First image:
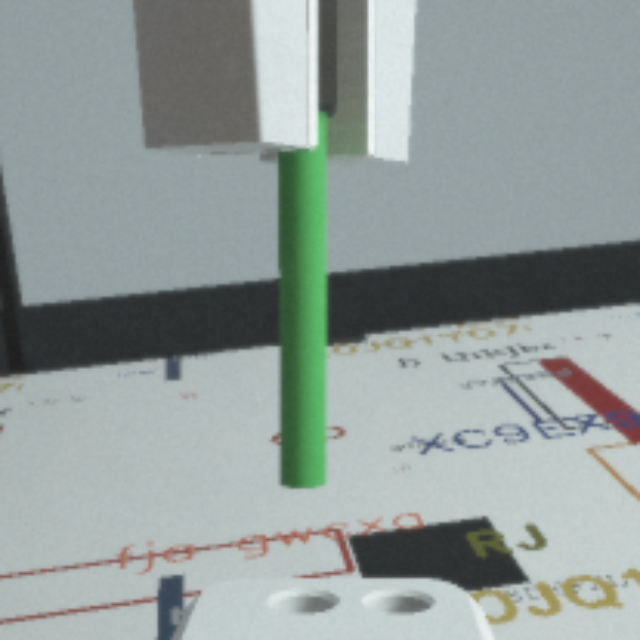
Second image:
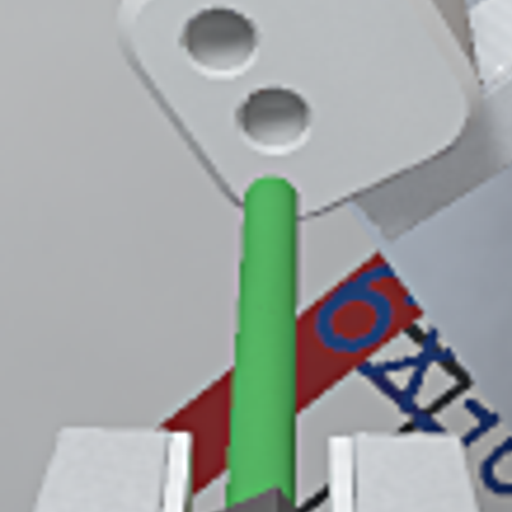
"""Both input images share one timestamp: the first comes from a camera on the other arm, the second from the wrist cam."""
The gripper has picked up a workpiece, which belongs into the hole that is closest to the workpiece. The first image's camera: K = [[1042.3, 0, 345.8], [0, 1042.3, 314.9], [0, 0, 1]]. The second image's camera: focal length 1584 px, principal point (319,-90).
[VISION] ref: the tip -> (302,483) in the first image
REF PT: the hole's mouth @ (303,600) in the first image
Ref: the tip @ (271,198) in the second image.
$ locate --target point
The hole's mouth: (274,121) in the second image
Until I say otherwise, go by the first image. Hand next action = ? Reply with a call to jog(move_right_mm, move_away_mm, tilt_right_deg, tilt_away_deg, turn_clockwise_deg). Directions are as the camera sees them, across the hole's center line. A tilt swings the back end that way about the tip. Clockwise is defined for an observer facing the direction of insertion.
jog(0.0, 0.0, 0, 0, 0)
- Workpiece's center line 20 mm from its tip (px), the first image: (302,282)
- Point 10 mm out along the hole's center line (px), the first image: (303,502)
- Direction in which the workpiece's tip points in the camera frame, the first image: [0.00, 1.00, 0.07]
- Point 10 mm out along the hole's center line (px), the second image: (272,184)
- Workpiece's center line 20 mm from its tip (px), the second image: (265,359)
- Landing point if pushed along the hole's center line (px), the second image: (274,121)
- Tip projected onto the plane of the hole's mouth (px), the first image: (303,600)
